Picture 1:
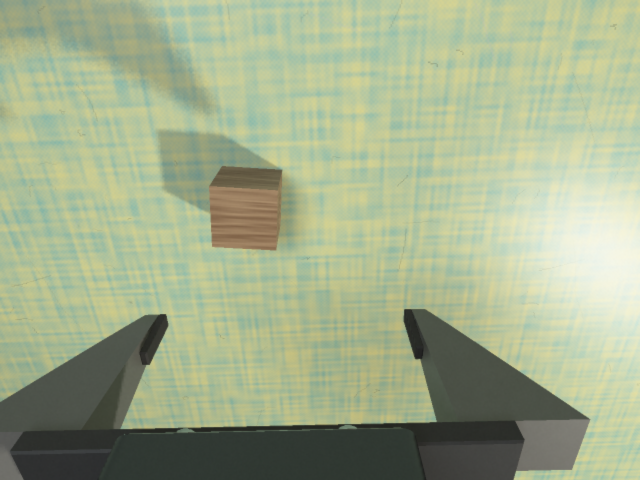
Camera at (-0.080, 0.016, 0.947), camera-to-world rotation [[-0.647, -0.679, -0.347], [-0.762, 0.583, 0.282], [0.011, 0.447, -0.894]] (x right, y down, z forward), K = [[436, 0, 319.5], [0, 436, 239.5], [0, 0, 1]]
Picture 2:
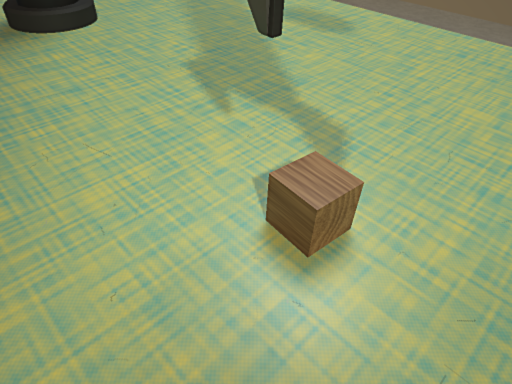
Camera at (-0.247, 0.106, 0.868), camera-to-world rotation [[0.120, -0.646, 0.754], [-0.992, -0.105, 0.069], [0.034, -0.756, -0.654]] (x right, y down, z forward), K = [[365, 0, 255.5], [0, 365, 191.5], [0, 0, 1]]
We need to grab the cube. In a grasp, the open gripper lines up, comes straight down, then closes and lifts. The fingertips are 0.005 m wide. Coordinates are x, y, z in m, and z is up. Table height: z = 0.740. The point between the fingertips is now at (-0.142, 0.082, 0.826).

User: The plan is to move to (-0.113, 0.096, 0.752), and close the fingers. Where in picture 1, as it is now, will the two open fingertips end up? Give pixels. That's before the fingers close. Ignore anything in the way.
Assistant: (148, 202) and (315, 199)

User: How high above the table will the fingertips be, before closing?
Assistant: 0.012 m

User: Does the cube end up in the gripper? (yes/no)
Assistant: yes
